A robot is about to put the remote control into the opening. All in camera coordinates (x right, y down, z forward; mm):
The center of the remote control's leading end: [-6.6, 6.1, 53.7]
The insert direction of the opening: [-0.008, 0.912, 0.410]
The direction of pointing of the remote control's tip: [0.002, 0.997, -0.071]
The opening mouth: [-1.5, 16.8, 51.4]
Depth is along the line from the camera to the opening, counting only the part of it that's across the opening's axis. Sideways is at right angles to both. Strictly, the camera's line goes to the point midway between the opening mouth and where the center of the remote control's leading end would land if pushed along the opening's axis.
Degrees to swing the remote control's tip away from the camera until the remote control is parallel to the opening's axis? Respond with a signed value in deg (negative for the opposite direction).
28
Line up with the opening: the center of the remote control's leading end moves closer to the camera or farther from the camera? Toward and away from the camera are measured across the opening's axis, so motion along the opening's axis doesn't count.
Closer
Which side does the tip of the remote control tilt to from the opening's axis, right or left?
Left
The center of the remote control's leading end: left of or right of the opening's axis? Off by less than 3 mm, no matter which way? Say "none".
Left
